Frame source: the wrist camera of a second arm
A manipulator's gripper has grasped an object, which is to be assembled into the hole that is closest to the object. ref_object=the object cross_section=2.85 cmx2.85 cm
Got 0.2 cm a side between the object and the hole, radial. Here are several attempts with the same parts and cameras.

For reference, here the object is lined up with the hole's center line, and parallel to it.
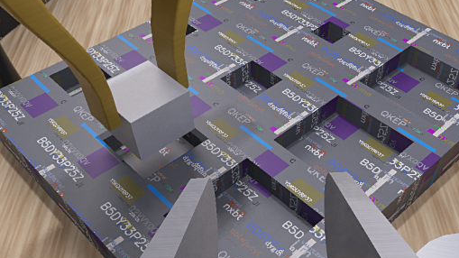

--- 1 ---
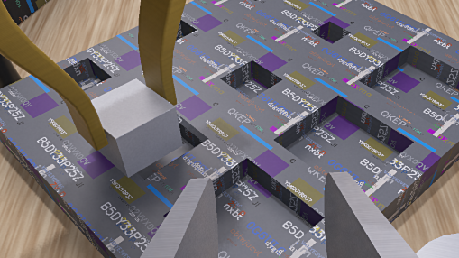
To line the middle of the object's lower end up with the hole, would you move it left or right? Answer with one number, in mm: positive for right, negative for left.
7.0
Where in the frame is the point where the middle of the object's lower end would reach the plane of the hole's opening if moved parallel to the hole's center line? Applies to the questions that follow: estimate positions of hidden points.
(138, 147)
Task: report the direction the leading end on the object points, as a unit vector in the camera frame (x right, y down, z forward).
[0.00, 0.67, 0.74]
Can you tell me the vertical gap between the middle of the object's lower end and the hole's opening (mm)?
1.4 mm

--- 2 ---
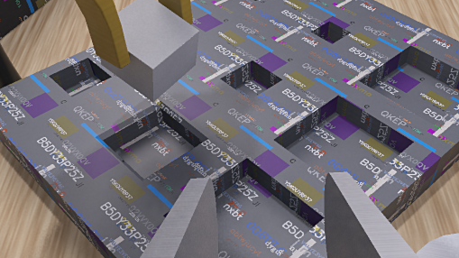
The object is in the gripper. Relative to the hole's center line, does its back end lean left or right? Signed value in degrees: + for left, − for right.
-7
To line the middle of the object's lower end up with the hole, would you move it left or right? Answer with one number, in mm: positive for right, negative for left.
-6.3
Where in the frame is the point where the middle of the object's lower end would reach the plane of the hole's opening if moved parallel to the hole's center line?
(159, 108)
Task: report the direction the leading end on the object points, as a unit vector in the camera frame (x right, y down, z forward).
[-0.22, 0.43, 0.88]
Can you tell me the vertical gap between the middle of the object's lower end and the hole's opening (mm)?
25.1 mm
